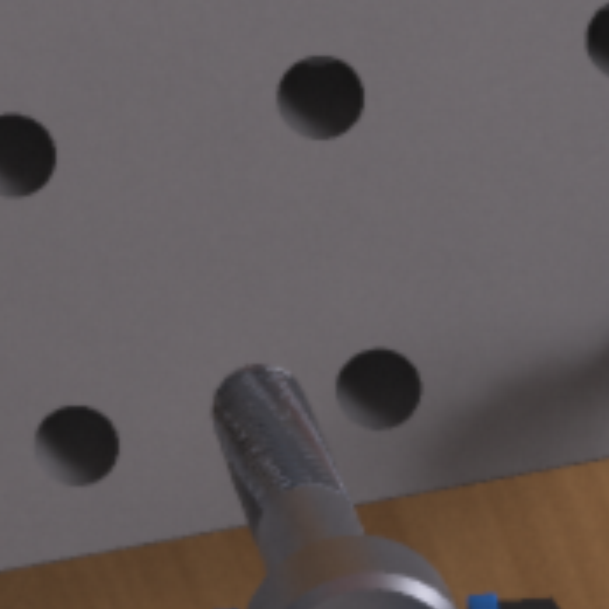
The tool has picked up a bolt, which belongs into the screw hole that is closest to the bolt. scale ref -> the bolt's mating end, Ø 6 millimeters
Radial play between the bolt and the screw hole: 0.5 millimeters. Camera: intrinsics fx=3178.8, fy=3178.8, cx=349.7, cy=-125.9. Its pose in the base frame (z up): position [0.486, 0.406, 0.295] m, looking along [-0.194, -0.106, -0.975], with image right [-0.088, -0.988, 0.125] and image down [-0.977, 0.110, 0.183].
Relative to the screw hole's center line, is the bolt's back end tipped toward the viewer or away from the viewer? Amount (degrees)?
0 deg

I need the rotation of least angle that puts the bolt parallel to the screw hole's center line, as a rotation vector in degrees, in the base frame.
[-8, 1, 0]

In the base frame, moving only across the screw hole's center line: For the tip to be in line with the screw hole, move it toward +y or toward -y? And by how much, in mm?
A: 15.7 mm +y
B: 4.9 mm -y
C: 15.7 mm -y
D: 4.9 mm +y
B

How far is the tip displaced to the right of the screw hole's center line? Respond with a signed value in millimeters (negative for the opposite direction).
-4.7

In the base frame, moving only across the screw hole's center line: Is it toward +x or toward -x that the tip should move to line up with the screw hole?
+x

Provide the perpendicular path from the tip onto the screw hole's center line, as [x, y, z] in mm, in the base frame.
[2.4, -4.9, 0.5]

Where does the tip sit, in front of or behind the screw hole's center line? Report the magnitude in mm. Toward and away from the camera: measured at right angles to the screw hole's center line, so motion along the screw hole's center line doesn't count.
Behind, 2.7 mm

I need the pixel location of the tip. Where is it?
(258, 407)

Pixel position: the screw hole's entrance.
(320, 97)

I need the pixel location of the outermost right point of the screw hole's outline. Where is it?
(364, 96)

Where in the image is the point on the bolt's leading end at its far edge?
(259, 452)

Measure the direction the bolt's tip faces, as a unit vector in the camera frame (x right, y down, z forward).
[-0.17, -0.20, 0.96]

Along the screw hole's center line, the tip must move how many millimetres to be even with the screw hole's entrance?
59.9 mm

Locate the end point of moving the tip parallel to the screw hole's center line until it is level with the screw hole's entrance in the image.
(261, 132)

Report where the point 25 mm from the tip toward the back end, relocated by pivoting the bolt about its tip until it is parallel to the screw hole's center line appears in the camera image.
(256, 578)
